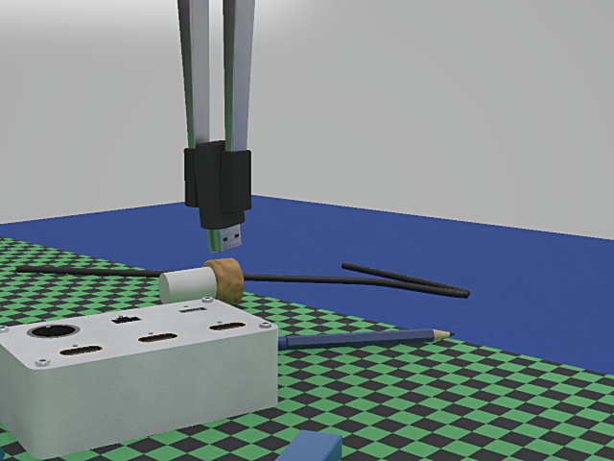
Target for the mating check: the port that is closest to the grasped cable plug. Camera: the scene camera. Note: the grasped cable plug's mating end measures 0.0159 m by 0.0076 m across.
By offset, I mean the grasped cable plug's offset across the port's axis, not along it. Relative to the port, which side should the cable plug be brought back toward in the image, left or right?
Right
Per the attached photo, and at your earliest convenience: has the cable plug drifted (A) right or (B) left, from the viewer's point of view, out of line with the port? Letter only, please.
B
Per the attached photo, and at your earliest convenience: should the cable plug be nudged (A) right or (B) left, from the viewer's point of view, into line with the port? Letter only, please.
A
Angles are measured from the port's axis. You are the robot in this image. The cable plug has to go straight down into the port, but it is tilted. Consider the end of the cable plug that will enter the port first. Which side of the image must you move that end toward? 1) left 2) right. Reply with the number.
1
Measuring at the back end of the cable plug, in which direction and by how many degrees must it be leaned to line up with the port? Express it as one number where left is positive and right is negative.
-4.9°
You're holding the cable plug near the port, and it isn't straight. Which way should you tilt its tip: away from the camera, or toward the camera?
toward
